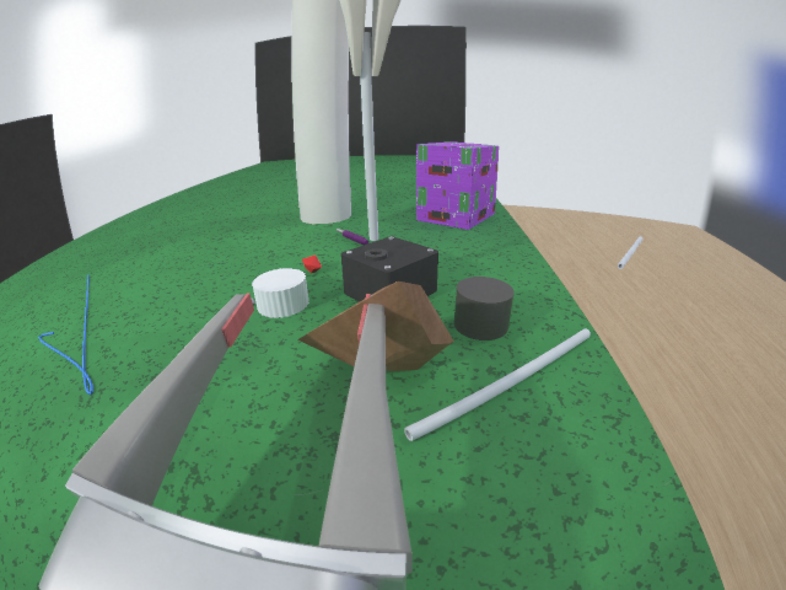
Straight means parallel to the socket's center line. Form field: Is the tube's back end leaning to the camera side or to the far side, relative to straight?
The back end leans 9° to the camera side.
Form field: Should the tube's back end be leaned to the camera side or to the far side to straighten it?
The back end should be leaned 9° to the far side.
